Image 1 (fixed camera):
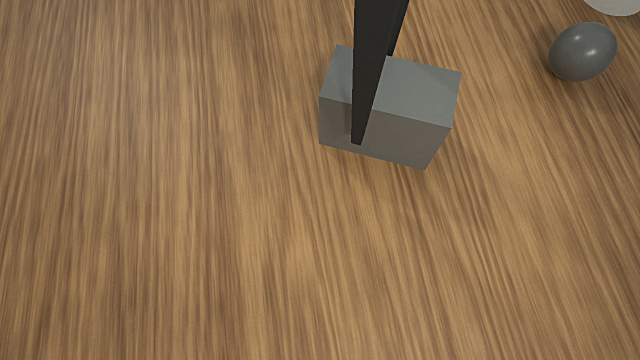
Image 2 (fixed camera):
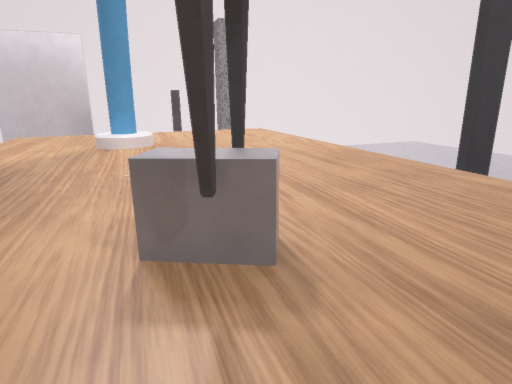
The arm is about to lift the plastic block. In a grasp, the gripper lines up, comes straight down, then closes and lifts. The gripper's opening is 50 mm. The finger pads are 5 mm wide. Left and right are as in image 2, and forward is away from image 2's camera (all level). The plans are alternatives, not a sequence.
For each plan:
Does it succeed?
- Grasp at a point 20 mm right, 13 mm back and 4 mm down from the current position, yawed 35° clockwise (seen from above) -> No.
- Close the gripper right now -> Yes.
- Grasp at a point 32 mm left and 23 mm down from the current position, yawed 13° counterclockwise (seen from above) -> Yes.
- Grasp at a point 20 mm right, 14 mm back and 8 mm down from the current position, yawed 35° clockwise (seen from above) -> No.
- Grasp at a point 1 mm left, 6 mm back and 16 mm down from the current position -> Yes.
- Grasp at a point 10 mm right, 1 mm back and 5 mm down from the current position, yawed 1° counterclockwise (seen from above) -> Yes.
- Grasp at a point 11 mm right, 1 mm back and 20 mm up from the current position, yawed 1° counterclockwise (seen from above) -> No.
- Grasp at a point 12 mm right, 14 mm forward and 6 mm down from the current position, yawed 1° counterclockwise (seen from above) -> No.
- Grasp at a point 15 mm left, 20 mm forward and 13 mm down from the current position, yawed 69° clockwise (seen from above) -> No.
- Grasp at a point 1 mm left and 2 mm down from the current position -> Yes.
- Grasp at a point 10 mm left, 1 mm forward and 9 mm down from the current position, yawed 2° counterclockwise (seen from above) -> Yes.
